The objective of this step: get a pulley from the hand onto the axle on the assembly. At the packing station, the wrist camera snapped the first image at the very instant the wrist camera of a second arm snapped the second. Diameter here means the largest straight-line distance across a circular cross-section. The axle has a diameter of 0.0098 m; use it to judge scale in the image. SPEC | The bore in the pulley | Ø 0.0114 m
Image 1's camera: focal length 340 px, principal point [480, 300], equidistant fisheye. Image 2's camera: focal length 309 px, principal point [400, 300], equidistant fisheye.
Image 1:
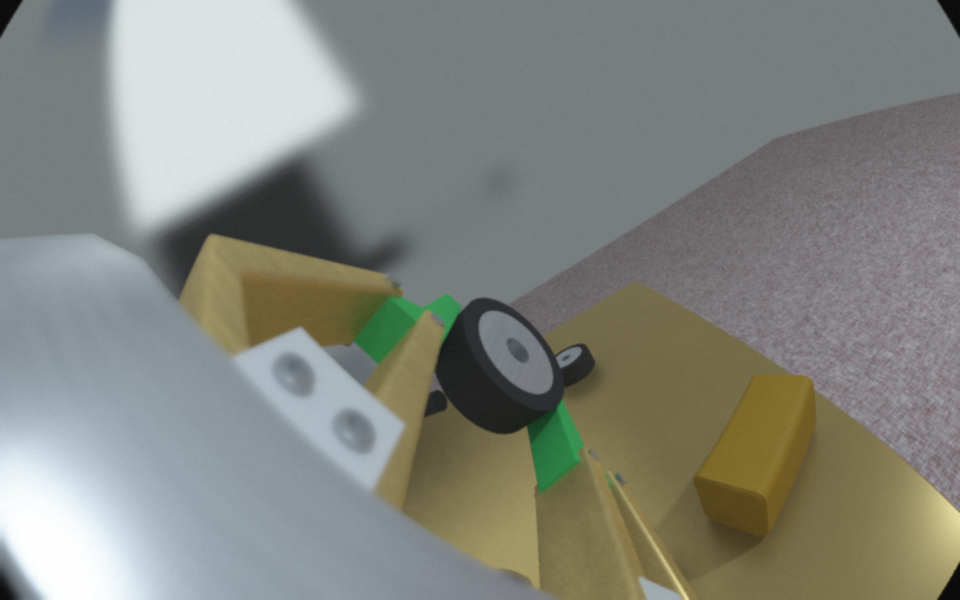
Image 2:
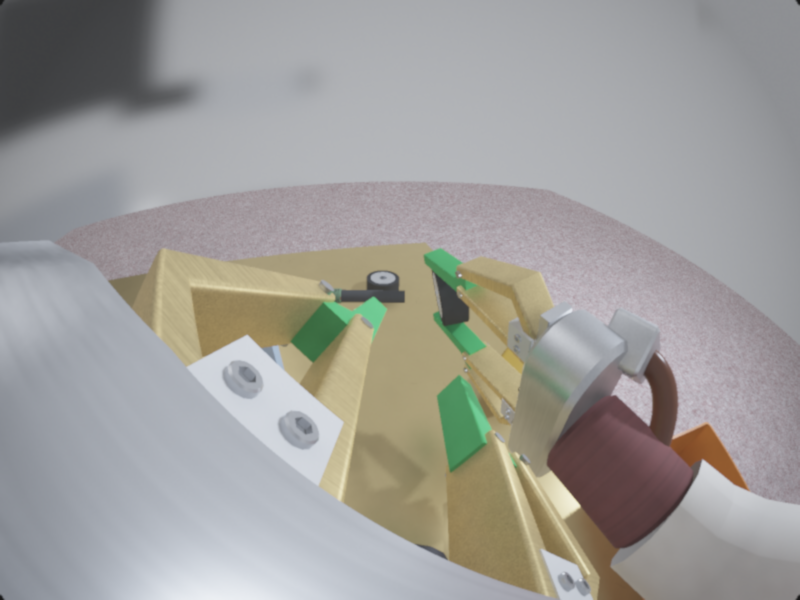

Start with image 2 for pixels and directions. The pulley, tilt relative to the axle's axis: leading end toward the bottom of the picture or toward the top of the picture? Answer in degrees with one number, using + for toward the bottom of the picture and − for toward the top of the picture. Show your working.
Leading end at [437, 295]
10 mm back along its center line: [449, 292]
If it were straight, that would be at [449, 295]
The difference has a component of 2.6 px toward the top of the picture
At about 1.26 px/mm, that's 2.6 / 1.26 = 2.1 mm
Its tail end leans asin(2.1 / 10) = 12° that way, so its leading end points toward the bottom of the picture
=> +12
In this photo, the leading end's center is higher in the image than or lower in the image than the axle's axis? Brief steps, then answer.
Leading end at [437, 295], axle at [404, 296]
Gap along the axis ≈ 25.9 mm
Pushed straight on, it lands at [404, 294]
Its miss has a component of 2.2 px toward the top of the picture
Scale that way ≈ 1.28 px/mm
Offset = 2.2 / 1.28 = 1.7 mm
=> higher
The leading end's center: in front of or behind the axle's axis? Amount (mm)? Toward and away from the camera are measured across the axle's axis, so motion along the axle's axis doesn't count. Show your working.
Image 2: leading end at [437, 295], axle at [404, 296]
Image 1: leading end at [484, 377], axle at [440, 400]
Let g be the gap along the axis, d the offset away from image 2's camera, and s the offset downward in image 2
s ≈ -1.7 mm
In image 2 it looks 25.9 mm out along the axis: 1.0 g - 0.09 d = 25.9
In image 1 it looks 19.6 mm out along the axis: 0.76 g + 0.64 d - 0.11 s = 19.6
Solving: g = 25.9 mm, d = -0.4 mm
=> 0.4 mm in front
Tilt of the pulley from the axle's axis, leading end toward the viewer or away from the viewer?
away
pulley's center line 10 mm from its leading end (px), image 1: [500, 364]
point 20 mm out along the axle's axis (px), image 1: [475, 386]
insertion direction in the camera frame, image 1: [-0.78, 0.44, 0.45]
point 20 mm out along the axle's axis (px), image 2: [429, 297]
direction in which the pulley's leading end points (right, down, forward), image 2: [-0.98, 0.19, 0.06]
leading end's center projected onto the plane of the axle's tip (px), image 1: [438, 396]
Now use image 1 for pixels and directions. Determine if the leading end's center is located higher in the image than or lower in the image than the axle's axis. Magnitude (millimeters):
1.8 mm higher
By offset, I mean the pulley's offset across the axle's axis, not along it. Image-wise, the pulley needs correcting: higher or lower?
Lower
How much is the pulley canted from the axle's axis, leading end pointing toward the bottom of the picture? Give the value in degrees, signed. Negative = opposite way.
+13
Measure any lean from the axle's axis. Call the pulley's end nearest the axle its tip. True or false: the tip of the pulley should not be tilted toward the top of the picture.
False
